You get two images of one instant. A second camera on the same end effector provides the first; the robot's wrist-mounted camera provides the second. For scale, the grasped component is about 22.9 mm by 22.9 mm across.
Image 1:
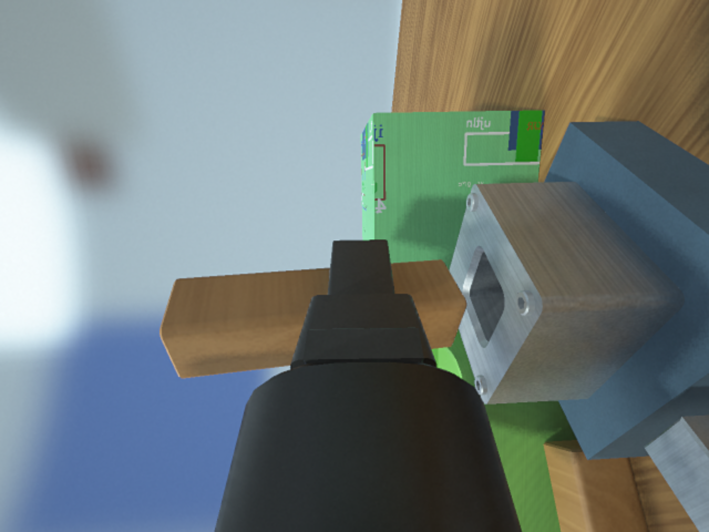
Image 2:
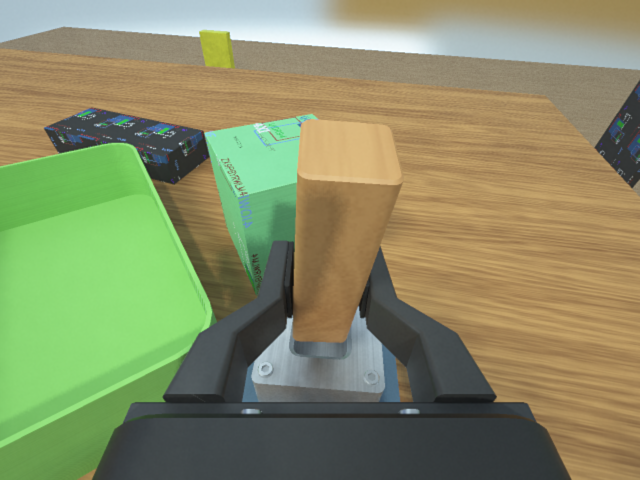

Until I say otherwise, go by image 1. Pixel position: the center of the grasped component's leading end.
[446, 302]
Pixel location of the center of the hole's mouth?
[480, 296]
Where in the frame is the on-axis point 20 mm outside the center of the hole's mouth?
[423, 298]
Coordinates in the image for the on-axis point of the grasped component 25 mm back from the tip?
[376, 309]
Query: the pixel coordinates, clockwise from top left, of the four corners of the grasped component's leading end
[442, 259], [468, 303], [451, 346], [430, 302]
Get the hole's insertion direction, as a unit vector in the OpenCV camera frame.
[1.00, -0.03, 0.05]
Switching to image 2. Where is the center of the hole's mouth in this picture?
[321, 329]
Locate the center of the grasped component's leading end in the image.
[319, 317]
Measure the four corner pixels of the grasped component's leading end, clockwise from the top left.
[296, 294], [342, 296], [344, 341], [293, 339]
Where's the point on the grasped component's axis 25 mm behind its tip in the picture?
[324, 287]
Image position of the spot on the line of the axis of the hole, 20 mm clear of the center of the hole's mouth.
[322, 304]
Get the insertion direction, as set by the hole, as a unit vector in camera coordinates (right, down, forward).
[-0.03, 0.72, 0.69]
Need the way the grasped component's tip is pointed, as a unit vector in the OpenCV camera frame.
[-0.08, 0.63, 0.77]
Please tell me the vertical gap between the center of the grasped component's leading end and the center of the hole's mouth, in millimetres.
11.9
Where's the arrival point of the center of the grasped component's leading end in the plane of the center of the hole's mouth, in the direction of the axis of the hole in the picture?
[319, 331]
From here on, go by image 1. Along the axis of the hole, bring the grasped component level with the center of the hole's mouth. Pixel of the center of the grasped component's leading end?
[480, 301]
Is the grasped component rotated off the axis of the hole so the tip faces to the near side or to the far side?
Far side
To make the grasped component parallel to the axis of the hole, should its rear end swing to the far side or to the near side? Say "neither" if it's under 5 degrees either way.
Far side
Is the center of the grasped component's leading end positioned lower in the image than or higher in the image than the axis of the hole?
Lower
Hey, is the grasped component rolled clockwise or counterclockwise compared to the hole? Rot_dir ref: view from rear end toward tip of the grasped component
Counterclockwise
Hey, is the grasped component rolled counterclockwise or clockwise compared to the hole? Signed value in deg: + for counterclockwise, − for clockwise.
4
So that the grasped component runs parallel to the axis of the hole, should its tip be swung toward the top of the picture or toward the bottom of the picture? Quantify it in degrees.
3 degrees down
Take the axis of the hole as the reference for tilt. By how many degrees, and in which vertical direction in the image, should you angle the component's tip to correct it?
3° down
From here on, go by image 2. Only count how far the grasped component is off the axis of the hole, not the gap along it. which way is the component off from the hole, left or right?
left
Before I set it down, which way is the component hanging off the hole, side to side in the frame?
Left
